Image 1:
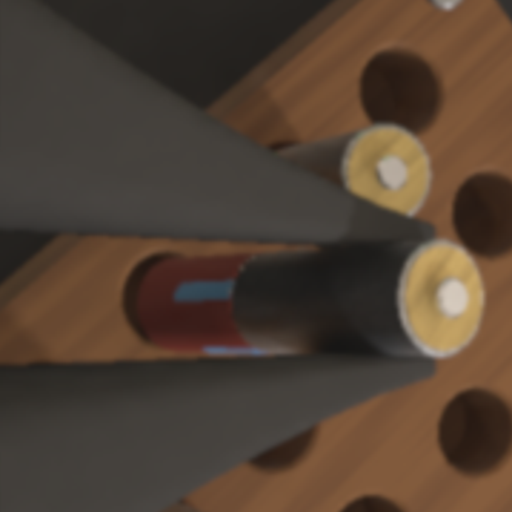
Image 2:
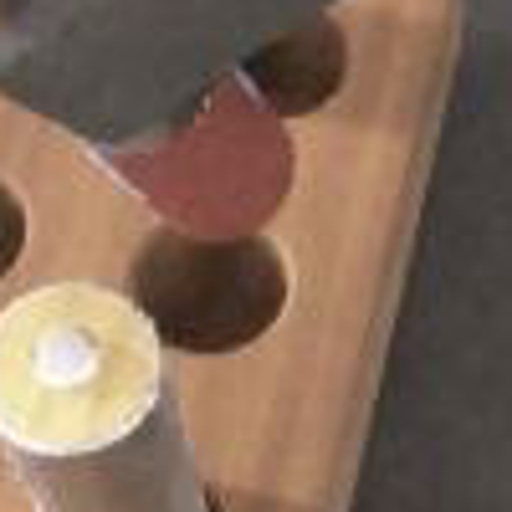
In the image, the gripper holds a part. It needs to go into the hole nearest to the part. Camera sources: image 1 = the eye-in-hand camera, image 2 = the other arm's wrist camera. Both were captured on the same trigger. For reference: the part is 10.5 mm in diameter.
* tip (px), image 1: [175, 304]
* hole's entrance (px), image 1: [169, 298]
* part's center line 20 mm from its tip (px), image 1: [283, 302]
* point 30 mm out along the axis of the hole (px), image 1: [253, 299]
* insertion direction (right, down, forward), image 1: [-0.43, -0.01, 0.90]
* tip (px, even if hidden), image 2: [223, 170]
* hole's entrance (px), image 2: [211, 280]
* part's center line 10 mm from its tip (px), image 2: [175, 120]
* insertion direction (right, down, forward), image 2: [0.01, 0.42, 0.91]
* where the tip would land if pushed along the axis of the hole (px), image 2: [237, 253]
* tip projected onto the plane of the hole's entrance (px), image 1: [146, 304]
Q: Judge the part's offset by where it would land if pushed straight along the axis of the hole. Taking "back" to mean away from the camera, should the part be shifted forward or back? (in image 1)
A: back
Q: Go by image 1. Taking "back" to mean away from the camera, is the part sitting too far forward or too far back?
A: too far forward
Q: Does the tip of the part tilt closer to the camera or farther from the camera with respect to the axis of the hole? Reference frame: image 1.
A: closer
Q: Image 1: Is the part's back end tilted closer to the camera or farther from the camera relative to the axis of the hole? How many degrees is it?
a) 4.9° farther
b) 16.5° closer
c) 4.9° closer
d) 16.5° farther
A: d
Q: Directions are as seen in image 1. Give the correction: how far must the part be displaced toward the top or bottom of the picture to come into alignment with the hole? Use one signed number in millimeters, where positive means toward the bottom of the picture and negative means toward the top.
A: -0.7 mm
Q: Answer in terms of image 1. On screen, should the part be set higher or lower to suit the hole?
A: higher
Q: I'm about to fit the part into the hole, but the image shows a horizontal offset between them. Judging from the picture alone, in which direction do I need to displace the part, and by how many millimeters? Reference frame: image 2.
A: Left, 2.3 mm.
